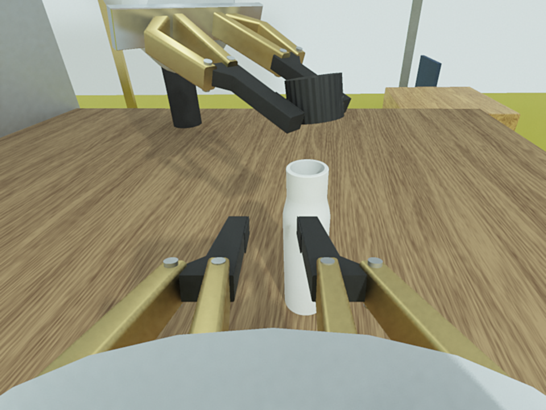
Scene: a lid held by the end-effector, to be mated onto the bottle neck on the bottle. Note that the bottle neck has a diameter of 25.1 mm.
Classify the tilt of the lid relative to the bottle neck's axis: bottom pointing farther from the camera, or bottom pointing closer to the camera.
Closer
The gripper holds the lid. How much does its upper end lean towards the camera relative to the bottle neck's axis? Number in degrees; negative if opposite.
-7
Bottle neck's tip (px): (307, 167)
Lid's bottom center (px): (316, 118)
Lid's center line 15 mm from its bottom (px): (313, 90)
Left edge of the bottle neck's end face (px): (287, 167)
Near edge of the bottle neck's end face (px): (306, 176)
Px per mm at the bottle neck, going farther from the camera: 0.7
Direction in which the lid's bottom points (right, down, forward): [0.14, 0.91, 0.40]
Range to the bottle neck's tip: 18.9 cm
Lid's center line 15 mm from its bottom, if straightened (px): (317, 90)
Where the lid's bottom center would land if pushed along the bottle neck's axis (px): (314, 166)
